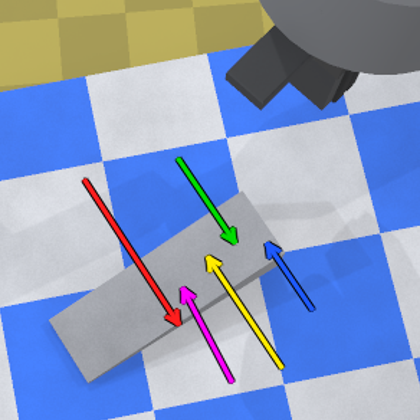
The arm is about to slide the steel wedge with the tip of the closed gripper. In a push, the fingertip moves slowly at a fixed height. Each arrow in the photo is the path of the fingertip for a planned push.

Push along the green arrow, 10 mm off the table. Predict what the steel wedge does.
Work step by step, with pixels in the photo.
The push goes from (178, 159) to (234, 241).
In the photo, it goes mostly down.
The center of mass is at (188, 274).
The push's line passes right of the center of mass.
Pushing down, right of the center of mass, turns it clockwise.
Answer: It slides, and turns clockwise by about 25° (seen from above).
